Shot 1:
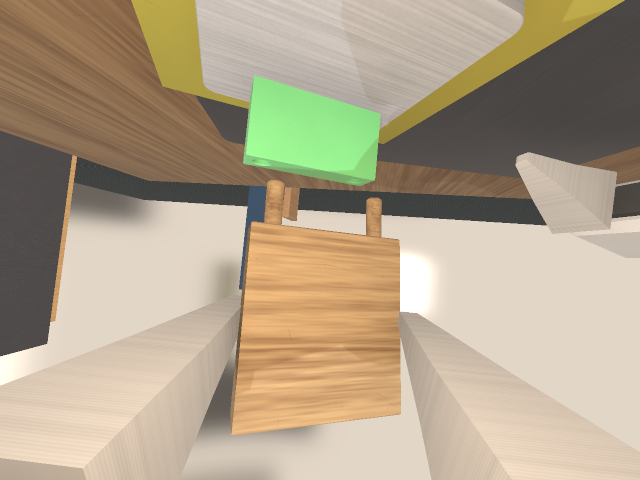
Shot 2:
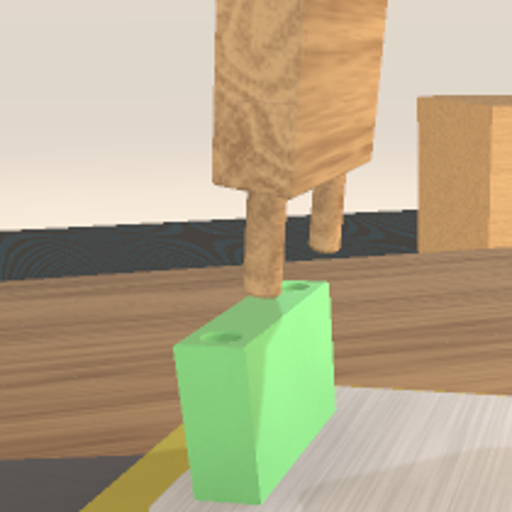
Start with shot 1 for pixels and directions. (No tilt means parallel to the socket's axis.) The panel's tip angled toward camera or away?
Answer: away
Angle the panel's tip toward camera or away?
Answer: toward
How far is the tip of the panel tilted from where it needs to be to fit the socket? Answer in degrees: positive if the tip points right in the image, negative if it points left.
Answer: -2°
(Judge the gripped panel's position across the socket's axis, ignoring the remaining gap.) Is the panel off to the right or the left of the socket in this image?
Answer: The right
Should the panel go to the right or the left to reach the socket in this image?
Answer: The left
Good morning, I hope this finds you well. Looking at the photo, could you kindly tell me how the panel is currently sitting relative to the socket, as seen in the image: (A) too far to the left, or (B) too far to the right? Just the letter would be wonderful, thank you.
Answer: B
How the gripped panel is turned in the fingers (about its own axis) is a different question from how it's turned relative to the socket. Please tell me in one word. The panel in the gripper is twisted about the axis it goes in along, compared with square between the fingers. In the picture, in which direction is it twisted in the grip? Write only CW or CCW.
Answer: CW
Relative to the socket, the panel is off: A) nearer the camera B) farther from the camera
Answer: A
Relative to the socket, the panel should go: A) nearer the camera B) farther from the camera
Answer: B
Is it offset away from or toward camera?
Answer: Toward
